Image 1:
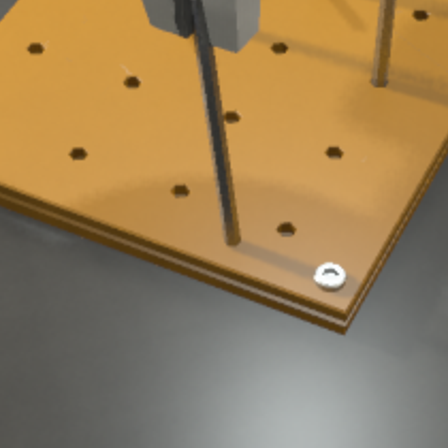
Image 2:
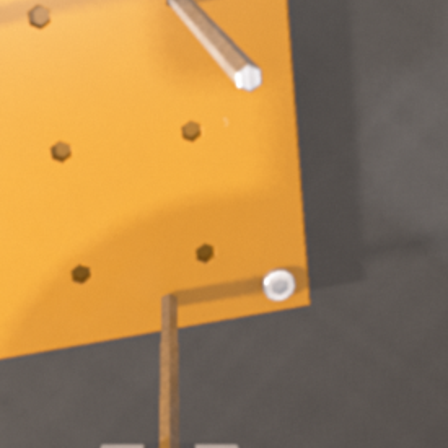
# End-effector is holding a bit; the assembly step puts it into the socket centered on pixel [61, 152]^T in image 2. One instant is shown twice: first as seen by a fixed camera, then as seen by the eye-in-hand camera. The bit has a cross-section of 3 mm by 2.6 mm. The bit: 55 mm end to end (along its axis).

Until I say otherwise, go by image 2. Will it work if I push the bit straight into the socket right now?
Not yet. Swing the bit's tail end 8.3° right, pivoting on its leading end. Roll it 6.7° counterclockwise, as seen from its tail end. Move the bit 10.7 mm left and 30.1 mm closer to the camera. Then guide it straight in.
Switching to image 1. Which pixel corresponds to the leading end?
[232, 242]
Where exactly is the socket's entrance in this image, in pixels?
[231, 116]
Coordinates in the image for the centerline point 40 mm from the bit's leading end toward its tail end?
[206, 65]
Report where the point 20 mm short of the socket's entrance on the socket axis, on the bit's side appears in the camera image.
[234, 37]
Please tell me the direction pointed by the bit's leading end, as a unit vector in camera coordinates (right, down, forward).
[0.11, 0.73, 0.67]
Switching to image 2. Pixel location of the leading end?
[169, 300]
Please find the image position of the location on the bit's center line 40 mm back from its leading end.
[169, 437]
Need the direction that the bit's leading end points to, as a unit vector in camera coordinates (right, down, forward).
[0.00, -0.37, 0.93]
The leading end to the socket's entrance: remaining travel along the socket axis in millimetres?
0.3 mm
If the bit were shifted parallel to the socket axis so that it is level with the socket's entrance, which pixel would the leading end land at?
[169, 299]
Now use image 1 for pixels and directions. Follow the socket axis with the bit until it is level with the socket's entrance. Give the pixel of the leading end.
[232, 243]
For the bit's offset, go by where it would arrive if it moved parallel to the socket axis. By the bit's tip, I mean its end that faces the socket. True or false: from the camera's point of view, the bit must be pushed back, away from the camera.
True
